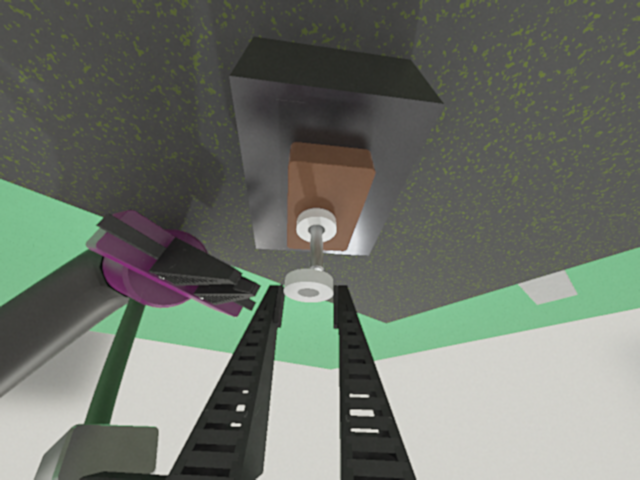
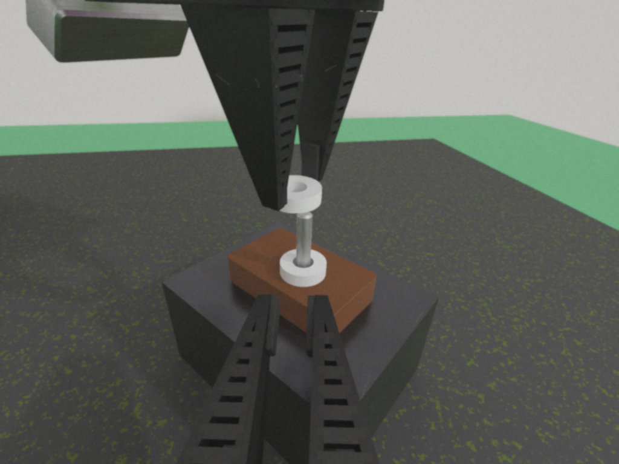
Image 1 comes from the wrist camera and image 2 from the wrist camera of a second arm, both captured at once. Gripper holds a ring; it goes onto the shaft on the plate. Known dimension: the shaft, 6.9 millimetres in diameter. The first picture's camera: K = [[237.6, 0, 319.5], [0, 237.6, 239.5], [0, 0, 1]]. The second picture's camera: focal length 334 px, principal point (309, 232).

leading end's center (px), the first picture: (309, 279)
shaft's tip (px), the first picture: (316, 270)
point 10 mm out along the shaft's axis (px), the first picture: (316, 289)
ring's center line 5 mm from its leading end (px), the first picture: (308, 289)
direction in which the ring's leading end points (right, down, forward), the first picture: [0.03, -0.81, 0.59]
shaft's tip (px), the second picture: (304, 213)
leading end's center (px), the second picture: (294, 200)
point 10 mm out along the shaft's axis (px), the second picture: (305, 192)
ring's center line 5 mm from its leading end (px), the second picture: (295, 189)
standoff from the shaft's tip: 7 mm
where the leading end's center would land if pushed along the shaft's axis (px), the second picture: (294, 214)
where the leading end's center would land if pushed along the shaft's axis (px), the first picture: (309, 267)
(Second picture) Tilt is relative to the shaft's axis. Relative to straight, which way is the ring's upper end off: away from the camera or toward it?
Its upper end is off toward the camera.
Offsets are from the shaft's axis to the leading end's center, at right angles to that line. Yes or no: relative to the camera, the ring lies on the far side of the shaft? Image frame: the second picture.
No
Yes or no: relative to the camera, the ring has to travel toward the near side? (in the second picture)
No
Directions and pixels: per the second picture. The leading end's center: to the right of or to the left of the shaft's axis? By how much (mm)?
left, 4 mm
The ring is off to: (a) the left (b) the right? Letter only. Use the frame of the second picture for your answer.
a
